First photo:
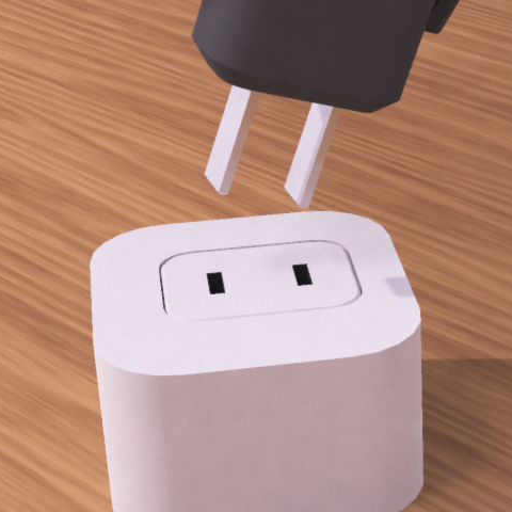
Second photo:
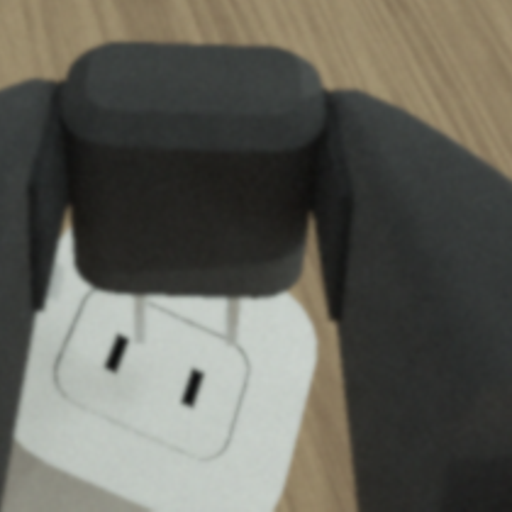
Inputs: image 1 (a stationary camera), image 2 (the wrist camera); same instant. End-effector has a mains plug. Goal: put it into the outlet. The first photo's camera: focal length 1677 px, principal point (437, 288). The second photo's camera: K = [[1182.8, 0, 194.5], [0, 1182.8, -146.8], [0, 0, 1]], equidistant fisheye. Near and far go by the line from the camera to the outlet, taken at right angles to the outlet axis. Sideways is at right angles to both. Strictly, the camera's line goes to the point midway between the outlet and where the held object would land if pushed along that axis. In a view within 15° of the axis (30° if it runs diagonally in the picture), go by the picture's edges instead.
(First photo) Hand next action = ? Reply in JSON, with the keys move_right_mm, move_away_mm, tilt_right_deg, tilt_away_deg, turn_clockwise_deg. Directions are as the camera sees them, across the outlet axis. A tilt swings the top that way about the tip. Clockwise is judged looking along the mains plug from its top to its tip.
{"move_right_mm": -0.3, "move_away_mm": -0.1, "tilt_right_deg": -21, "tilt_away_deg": -3, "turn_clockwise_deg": 14}
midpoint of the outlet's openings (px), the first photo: (259, 278)
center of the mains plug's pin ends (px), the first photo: (256, 192)
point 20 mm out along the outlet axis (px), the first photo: (251, 152)
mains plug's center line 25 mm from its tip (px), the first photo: (309, 30)
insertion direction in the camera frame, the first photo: [0.01, 0.89, 0.46]
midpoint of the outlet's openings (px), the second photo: (154, 370)
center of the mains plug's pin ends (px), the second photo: (186, 328)
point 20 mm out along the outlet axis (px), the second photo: (205, 308)
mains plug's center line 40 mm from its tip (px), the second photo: (192, 137)
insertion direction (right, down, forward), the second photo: [-0.37, 0.75, 0.55]
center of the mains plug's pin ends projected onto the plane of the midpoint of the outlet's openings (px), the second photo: (152, 370)
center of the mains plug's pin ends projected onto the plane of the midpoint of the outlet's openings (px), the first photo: (261, 278)

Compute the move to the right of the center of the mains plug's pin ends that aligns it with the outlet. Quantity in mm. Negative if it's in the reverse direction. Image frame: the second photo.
0.3
